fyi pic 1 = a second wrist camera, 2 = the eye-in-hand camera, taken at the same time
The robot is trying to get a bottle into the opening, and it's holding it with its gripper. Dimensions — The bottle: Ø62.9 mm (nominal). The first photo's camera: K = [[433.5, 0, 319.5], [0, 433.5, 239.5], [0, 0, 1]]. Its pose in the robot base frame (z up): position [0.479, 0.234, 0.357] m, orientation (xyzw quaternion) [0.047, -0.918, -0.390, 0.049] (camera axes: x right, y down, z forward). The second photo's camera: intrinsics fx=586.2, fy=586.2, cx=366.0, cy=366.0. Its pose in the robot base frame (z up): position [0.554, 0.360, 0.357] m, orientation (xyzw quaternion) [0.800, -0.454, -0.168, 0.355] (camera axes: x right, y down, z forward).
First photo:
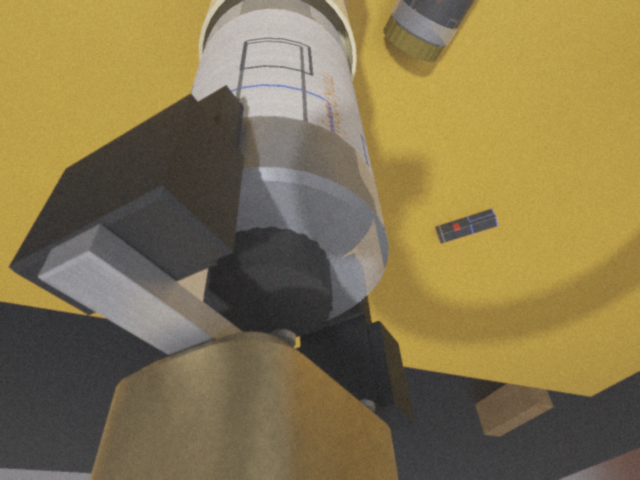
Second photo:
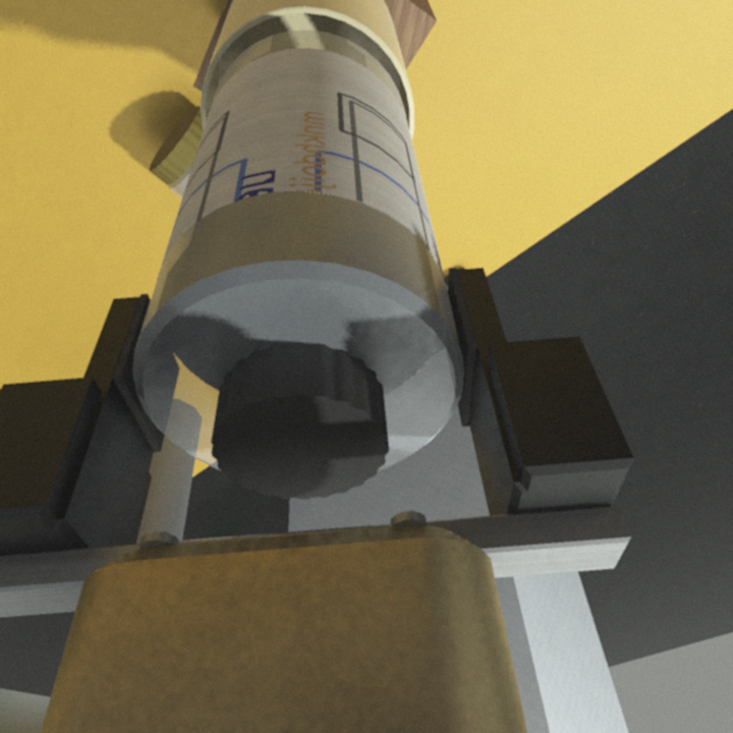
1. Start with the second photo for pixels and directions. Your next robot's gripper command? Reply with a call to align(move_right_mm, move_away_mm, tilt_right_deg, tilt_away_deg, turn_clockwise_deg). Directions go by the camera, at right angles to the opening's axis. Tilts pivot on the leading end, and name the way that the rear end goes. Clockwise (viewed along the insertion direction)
align(-0.4, 0.7, 0, 0, 0)
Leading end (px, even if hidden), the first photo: (276, 71)
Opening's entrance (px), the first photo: (278, 64)
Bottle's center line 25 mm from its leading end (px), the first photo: (275, 99)
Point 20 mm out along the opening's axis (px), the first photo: (278, 85)
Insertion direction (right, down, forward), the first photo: [-0.05, -0.72, 0.69]
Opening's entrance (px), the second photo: (309, 126)
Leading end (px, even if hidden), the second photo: (310, 134)
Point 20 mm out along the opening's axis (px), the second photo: (308, 155)
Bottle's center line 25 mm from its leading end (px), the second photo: (309, 171)
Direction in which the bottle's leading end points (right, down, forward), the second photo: [-0.05, -0.72, 0.69]
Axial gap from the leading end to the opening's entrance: 7 mm
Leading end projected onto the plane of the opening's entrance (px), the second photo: (310, 125)
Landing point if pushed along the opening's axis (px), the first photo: (277, 64)
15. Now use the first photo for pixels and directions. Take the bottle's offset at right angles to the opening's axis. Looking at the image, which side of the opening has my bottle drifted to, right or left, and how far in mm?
Left, 1 mm
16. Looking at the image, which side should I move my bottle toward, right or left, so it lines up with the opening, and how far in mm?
Right, 1 mm
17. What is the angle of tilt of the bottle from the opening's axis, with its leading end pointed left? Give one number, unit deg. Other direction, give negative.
0
